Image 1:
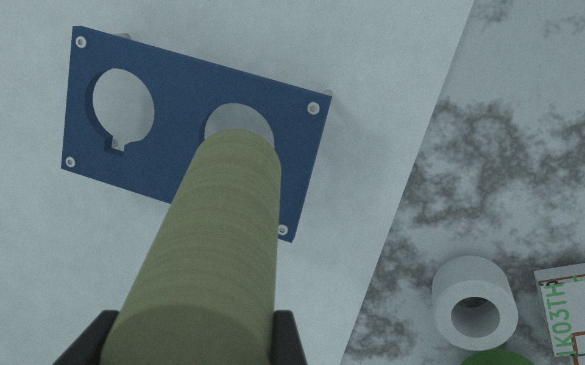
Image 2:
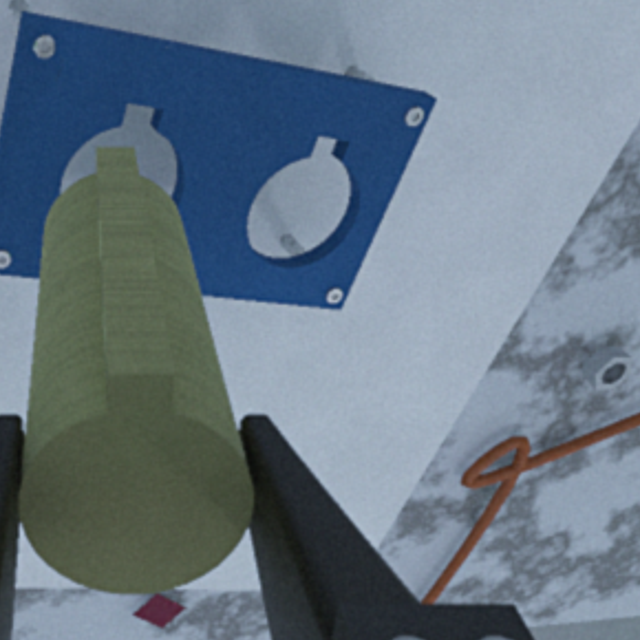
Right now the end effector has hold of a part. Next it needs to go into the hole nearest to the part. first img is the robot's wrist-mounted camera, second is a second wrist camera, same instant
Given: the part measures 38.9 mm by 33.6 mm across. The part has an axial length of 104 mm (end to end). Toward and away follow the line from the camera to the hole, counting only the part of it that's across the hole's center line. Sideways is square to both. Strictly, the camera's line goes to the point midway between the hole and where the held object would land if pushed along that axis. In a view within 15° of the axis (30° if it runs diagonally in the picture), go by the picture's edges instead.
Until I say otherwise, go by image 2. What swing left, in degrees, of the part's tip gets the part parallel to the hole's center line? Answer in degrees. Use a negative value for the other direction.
8
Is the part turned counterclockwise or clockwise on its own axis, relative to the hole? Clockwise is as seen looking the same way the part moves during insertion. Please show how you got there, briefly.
Across its tip, its midline runs from [44, 239] to [182, 239]
Matched to the hole, that would run from [45, 224] to [179, 254]
So it's rolled about 13° counterclockwise
So: counterclockwise
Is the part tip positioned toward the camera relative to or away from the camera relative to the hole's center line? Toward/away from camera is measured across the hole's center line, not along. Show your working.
Image 2: tip at [113, 239], hole at [123, 189]
Image 1: tip at [236, 171], hole at [235, 142]
Let g be the gap along the axis, d the offset away from image 2's camera, and s the offset to the right in image 2
s ≈ -8.5 mm
In image 2 it looks 8.5 mm out along the axis: 0.48 g + 0.88 d + 0.03 s = 8.5
In image 1 it looks 8.8 mm across the axis (down is positive): -0.99 d - 0.14 s = 8.8
Solving: g = 32.3 mm, d = -7.7 mm
So: toward
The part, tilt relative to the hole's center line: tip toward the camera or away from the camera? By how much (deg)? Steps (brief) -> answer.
Tip at [113, 239]
50 mm back along its center line: [121, 335]
If it were straight, that would be at [176, 354]
The difference has a component of 39.8 px toward the camera
At about 4.06 px/mm, that's 39.8 / 4.06 = 9.8 mm
Its tail end leans asin(9.8 / 50) = 11° that way, so its tip points away from the camera
So: 11 degrees away
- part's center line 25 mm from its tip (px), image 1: [229, 200]
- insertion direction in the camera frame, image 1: [0.22, -0.30, 0.93]
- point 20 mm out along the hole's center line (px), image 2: [143, 221]
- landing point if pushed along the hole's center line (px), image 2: [83, 184]
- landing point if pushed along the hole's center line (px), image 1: [260, 150]
